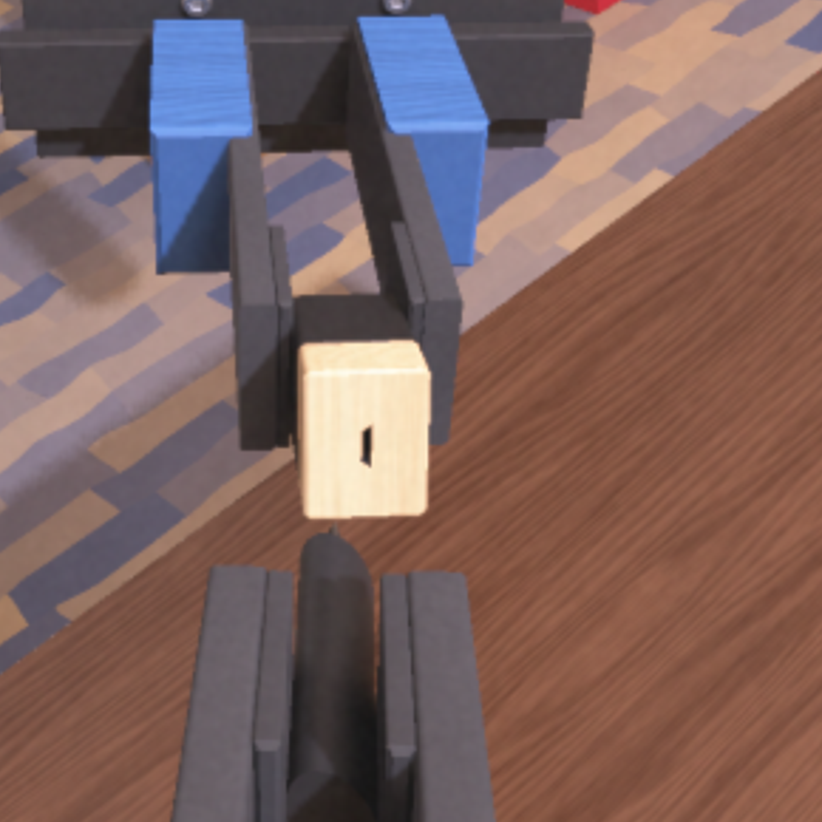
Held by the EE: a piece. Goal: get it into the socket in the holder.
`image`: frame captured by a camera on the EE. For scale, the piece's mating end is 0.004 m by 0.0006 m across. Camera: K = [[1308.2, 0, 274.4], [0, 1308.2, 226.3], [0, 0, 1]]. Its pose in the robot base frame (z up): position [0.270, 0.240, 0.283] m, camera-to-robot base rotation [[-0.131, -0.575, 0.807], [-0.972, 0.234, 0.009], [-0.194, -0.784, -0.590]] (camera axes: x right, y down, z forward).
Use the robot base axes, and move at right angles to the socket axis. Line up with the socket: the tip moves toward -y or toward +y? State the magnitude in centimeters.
-y, 0.48 cm
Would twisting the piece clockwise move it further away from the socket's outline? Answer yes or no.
No
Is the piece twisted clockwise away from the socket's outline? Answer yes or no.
No
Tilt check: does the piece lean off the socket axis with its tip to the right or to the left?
Right
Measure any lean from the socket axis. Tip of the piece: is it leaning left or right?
Right.
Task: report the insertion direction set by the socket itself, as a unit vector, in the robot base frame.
[0.95, 0.00, -0.32]
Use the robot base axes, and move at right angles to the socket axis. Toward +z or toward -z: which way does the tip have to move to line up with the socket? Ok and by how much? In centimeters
-z, 0.28 cm
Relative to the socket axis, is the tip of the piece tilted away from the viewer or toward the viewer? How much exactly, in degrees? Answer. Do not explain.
Toward, 5 deg
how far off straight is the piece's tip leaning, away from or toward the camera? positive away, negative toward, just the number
-5°
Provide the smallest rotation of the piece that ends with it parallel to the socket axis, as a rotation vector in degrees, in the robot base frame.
[3, 5, 7]
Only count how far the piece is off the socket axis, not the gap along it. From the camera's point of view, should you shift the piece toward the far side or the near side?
The far side
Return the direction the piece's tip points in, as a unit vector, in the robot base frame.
[0.96, -0.14, -0.23]
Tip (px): (337, 532)
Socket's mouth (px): (366, 446)
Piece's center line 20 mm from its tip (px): (334, 690)
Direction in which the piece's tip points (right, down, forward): [0.05, -0.40, 0.91]
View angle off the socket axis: 28 deg
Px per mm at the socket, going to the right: 9.3
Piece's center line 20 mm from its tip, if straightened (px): (365, 666)
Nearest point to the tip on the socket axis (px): (395, 548)
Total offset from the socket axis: 0.57 cm
